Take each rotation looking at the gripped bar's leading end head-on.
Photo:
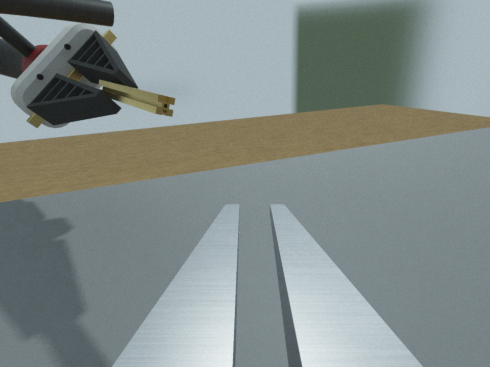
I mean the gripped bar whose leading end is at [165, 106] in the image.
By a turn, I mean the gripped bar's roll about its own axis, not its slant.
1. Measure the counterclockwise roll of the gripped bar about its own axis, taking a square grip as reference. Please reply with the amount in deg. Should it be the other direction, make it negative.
31
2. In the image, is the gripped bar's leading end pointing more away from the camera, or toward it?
Toward
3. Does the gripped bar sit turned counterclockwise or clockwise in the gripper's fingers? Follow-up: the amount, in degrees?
Counterclockwise, 31 deg
